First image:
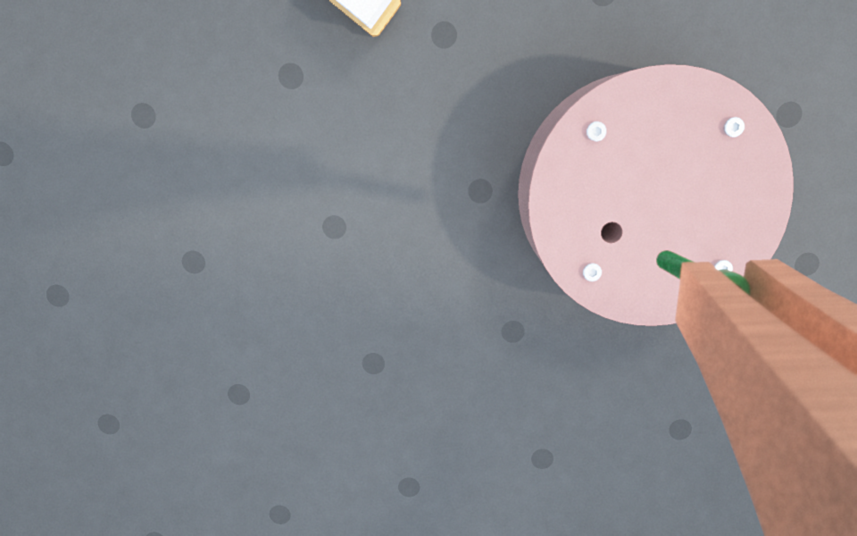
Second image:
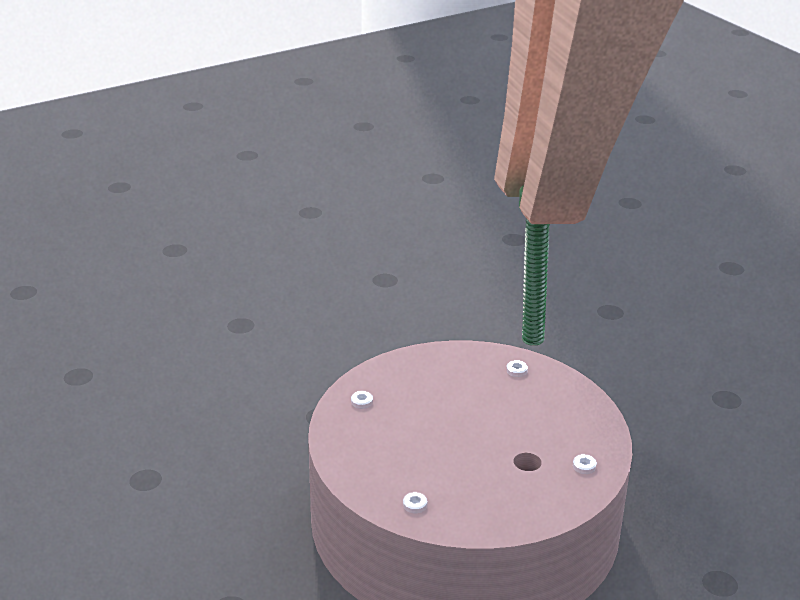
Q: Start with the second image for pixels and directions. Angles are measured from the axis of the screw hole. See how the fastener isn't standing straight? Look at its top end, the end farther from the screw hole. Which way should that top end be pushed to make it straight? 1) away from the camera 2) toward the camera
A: 1

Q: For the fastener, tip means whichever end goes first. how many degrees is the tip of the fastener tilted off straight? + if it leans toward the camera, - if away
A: -3°

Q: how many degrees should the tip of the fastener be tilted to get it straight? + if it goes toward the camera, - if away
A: +3°

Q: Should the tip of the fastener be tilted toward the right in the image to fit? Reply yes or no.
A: no

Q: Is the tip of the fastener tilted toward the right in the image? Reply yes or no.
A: yes

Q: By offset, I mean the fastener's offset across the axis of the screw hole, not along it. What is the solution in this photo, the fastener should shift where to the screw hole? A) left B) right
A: B

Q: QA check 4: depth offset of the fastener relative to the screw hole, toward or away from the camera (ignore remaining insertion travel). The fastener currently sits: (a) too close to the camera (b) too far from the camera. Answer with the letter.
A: b

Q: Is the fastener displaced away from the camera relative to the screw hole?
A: Yes

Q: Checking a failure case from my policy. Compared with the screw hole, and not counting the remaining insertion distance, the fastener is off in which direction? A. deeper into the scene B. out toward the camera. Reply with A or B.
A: A
